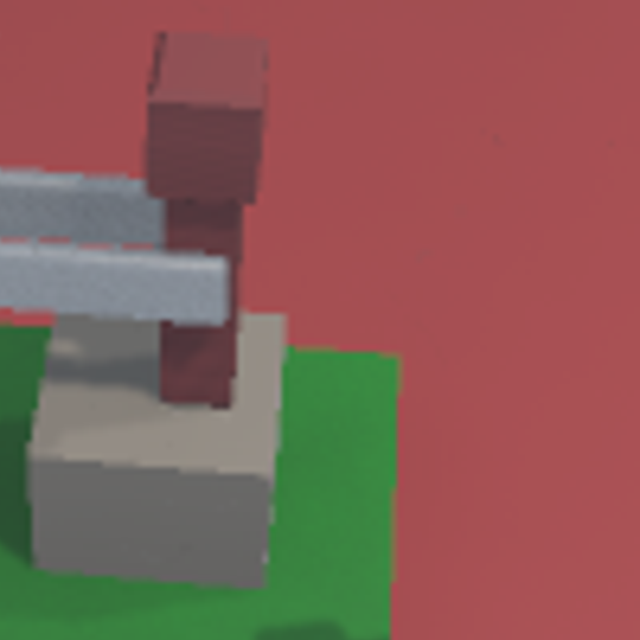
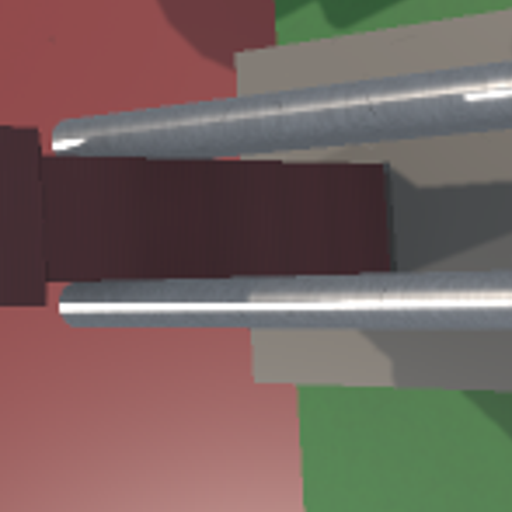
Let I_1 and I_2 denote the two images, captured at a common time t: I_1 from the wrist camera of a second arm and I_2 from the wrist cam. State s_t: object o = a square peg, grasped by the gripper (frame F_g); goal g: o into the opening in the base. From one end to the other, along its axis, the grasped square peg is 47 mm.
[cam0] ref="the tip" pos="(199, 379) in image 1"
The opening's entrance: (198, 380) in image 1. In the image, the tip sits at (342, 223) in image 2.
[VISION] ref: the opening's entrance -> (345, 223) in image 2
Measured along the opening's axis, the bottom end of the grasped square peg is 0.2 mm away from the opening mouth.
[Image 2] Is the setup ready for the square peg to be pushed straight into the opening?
Yes. It's lined up and straight, so push it straight in.
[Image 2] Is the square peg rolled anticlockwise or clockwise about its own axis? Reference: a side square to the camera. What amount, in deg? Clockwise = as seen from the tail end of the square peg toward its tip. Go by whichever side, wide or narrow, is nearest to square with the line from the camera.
Anticlockwise, 3°
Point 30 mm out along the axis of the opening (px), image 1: (203, 187)
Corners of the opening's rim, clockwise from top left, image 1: (165, 351), (237, 357), (231, 409), (158, 403)
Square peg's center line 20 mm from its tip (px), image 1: (202, 254)
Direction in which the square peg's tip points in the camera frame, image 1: [-0.04, 0.75, 0.66]
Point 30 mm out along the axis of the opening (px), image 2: (24, 220)
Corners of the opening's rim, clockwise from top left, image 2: (296, 170), (389, 162), (397, 279), (302, 282)
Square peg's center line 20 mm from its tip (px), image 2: (134, 221)
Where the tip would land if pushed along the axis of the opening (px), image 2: (344, 223)
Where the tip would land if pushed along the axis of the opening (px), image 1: (199, 380)
